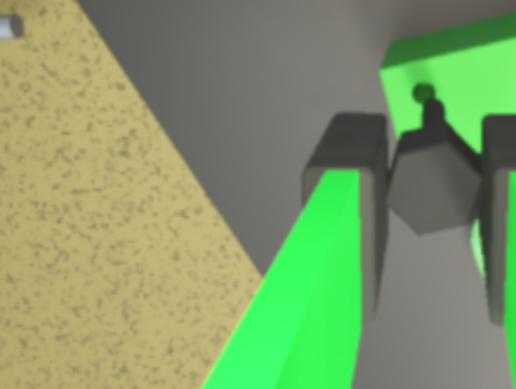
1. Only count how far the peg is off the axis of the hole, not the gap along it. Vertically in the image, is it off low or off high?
Low

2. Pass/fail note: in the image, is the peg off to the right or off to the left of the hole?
Off to the right

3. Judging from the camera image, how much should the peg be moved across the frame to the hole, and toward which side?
2.5 mm toward the left
